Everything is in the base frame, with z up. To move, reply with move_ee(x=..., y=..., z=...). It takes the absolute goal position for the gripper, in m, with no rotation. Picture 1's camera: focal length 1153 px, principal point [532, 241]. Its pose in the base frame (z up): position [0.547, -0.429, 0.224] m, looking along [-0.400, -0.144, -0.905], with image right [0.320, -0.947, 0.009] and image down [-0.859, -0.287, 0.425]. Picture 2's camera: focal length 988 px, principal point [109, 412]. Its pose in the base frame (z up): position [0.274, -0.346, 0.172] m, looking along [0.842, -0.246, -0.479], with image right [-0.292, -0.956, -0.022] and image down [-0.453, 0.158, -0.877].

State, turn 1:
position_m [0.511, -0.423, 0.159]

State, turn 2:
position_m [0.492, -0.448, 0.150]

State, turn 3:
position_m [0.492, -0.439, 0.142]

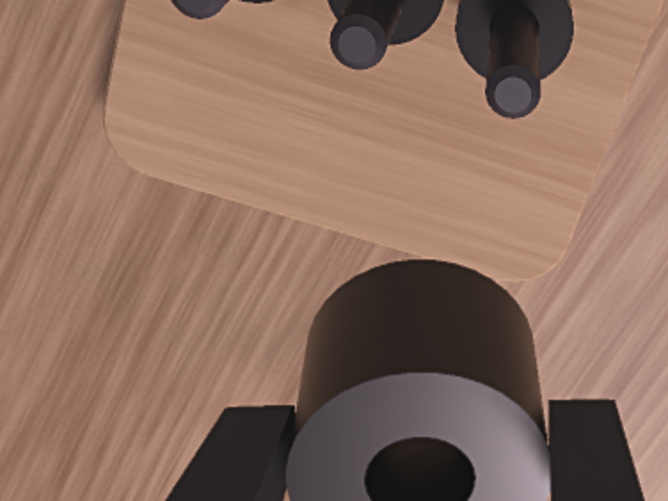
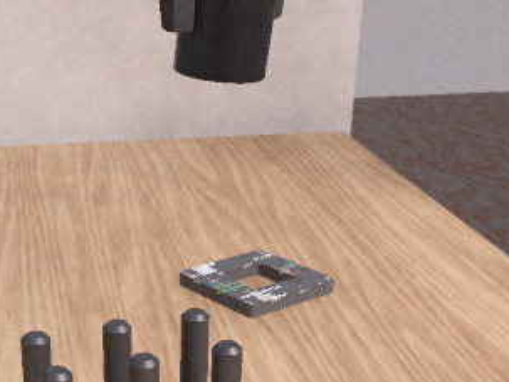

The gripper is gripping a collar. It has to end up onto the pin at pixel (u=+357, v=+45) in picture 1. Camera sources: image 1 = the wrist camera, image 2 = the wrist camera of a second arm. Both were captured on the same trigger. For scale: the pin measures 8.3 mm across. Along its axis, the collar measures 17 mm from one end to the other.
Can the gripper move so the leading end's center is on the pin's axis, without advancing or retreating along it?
move_ee(x=0.497, y=-0.422, z=0.142)
